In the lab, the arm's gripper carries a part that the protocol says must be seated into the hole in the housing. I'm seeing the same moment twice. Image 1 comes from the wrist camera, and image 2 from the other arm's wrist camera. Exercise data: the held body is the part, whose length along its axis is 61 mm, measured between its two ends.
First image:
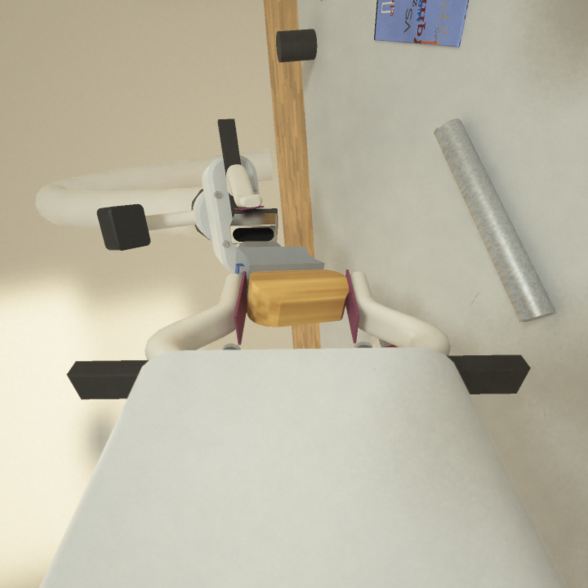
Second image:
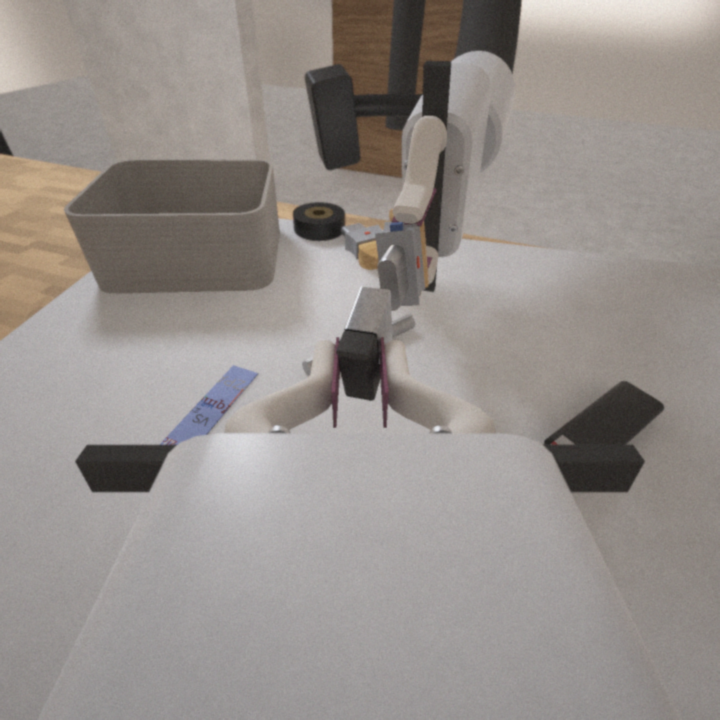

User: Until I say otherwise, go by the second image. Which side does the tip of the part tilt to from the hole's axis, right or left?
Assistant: Left
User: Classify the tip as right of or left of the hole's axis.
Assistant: Right
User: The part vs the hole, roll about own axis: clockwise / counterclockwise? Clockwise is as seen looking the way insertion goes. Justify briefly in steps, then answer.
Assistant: Across its tip, its midline runs from [379, 286] to [398, 285]
Matched to the hole, that would run from [379, 285] to [398, 287]
So it's rolled about 10° clockwise
Answer: Clockwise
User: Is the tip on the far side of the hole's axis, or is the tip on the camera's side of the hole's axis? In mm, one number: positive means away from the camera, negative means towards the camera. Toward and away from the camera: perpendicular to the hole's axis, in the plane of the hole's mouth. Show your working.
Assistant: The second image: tip at [388, 286], hole at [377, 313]
The first image: tip at [258, 248], hole at [253, 234]
Let g be the gap along the axis, d the offset away from the second image's camera, and s the offset to the right in the second image
s ≈ 1.0 mm
In the second image it looks 11.1 mm out along the axis: 0.75 g - 0.66 d = 11.1
In the first image it looks 4.0 mm across the axis (right is positive): 0.85 d + 0.53 s = 4.0
Solving: g = 18.4 mm, d = 4.1 mm
Answer: 4.1
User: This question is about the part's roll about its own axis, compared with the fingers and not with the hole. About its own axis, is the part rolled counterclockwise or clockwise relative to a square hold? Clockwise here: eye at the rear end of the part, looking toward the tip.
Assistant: Clockwise
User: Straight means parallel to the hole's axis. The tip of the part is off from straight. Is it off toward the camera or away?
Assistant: toward
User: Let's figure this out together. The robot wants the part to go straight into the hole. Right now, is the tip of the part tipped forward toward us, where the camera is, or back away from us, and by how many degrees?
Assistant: Forward toward us, 21 degrees.
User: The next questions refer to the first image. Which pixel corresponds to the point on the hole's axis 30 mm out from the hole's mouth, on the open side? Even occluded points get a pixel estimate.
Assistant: [247, 259]
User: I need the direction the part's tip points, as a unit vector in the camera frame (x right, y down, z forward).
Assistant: [-0.38, -0.46, 0.80]
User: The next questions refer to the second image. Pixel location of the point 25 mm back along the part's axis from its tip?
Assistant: [400, 265]
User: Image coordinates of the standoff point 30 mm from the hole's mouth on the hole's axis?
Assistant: [395, 257]
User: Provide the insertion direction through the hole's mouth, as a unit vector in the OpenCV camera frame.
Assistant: [-0.26, 0.78, -0.57]
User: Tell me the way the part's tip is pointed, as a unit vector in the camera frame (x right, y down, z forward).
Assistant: [-0.26, 0.51, -0.82]
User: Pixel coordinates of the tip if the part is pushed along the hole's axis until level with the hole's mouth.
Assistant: [377, 321]
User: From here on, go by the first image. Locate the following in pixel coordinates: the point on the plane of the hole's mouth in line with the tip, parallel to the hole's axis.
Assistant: [261, 234]
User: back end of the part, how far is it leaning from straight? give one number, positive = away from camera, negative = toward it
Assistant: -7°
